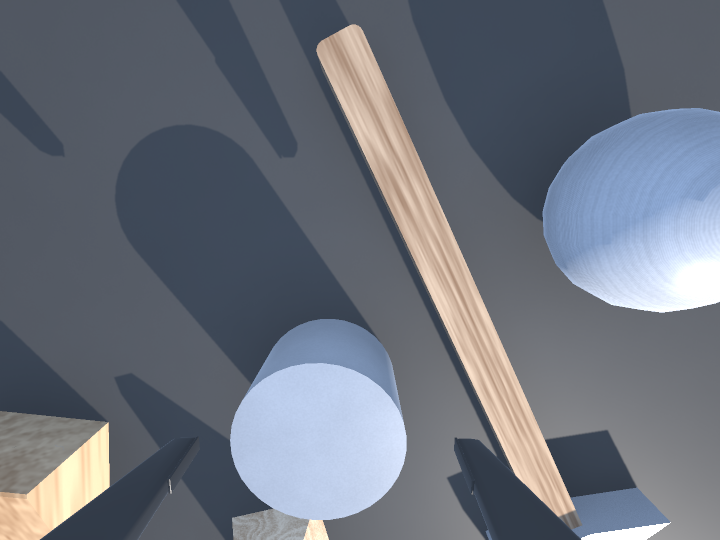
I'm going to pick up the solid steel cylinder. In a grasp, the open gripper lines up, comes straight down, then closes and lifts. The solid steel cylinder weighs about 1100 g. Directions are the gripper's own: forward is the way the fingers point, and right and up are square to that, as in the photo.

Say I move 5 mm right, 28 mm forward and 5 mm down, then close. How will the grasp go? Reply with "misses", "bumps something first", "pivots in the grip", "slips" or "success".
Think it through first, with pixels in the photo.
Open fingertips: (241, 407) and (447, 408)
Their height above the table: 26 mm
Way in: clear.
The fingers overlap it by 20 mm from their tips.
Width at the pads: 61 mm
Once gripped, the pads press on it head-on.
Weight: about 1100 g
Center of mass: (324, 408), 3 mm horizontally from the middle of where it's gripped
The pads can hold that.
Answer: success
